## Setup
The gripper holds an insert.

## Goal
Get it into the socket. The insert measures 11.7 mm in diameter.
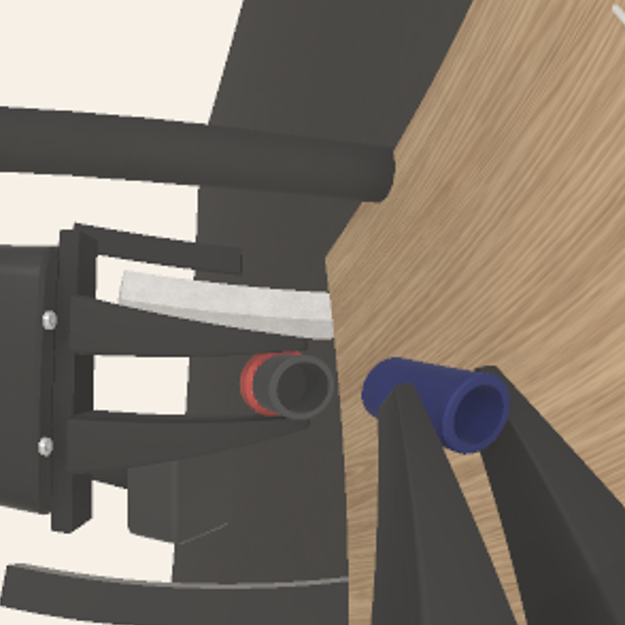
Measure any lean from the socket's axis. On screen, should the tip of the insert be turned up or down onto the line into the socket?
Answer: down
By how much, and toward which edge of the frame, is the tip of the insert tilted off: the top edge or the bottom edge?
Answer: 7° toward the top edge
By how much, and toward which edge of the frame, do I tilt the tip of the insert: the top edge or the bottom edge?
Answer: 7° toward the bottom edge
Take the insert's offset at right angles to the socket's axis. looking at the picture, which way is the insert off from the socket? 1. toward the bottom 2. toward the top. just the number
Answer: 2
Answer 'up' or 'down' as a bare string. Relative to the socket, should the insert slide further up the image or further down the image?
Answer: down
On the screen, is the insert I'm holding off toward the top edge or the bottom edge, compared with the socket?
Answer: top
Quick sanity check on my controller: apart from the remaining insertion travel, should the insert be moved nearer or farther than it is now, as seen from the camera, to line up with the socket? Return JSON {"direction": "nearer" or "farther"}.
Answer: {"direction": "nearer"}
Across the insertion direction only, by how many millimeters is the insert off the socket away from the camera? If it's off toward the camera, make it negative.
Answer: +5 mm
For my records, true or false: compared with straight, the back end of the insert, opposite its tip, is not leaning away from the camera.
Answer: False
